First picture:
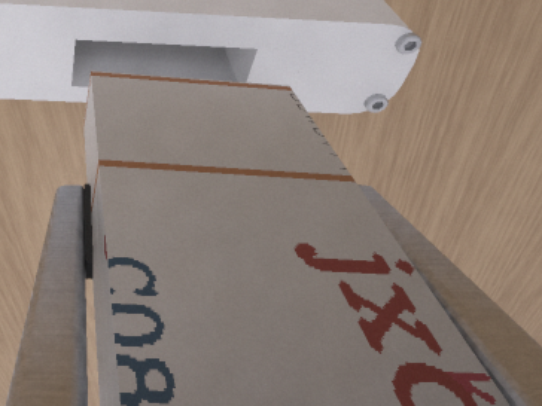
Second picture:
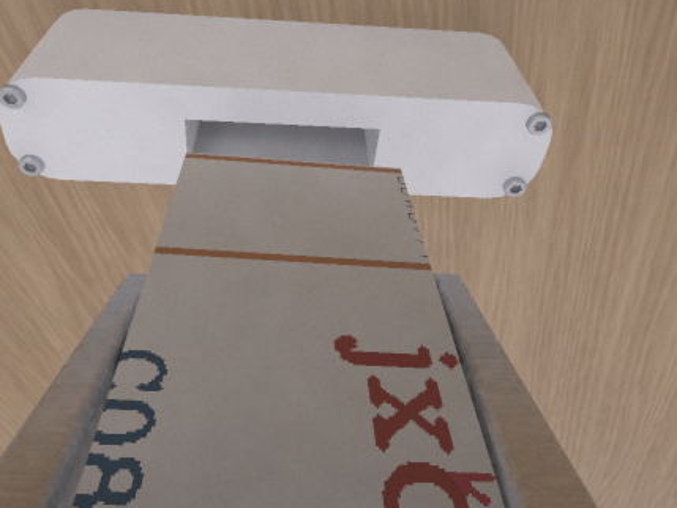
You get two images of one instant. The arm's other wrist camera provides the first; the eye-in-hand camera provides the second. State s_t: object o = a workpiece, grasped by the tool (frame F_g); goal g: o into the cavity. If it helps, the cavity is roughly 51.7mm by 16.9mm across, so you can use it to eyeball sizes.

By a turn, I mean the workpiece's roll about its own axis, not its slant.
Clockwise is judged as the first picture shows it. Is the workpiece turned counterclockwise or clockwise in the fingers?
clockwise
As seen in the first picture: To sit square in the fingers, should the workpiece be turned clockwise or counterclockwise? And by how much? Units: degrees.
counterclockwise, 6°
